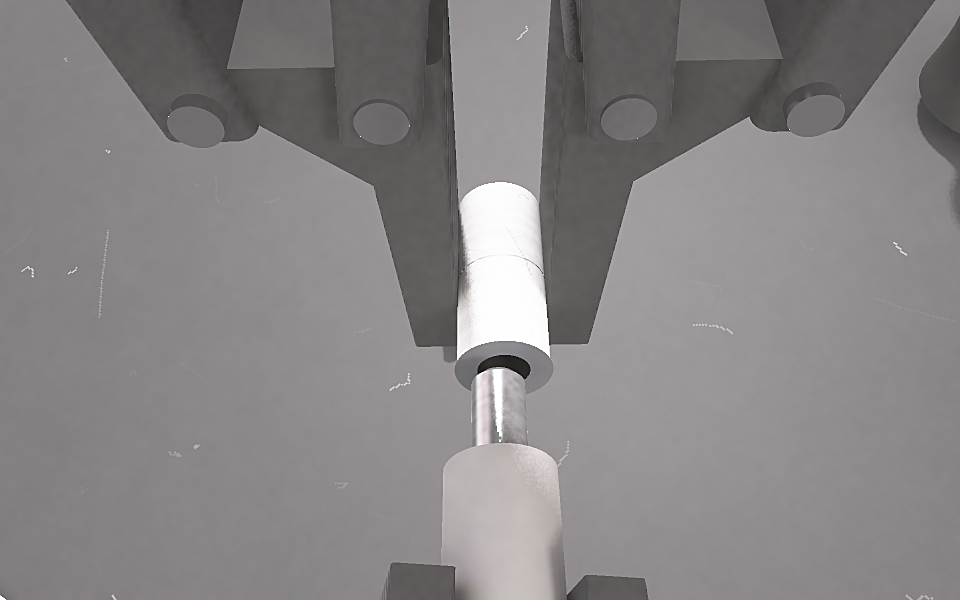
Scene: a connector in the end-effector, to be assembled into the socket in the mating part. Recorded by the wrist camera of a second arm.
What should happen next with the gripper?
Move the connector 0.0006 m right and 0.0015 m away from the camera. Then slide it straight in.
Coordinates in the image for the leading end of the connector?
(498,377)
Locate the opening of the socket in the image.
(503,370)
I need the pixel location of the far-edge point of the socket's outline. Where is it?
(504,385)
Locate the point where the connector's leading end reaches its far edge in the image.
(498,388)
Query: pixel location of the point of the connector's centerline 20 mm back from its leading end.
(502,562)
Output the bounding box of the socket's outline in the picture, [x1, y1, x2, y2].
[477, 354, 530, 385]
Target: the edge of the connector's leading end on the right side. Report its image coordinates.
(516,377)
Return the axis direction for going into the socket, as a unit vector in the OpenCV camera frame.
[-0.01, -0.77, 0.64]
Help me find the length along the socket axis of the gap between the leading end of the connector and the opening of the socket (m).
0.0020 m
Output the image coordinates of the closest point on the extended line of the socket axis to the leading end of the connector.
(504,386)
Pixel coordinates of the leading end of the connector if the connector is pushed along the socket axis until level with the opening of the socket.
(497,361)
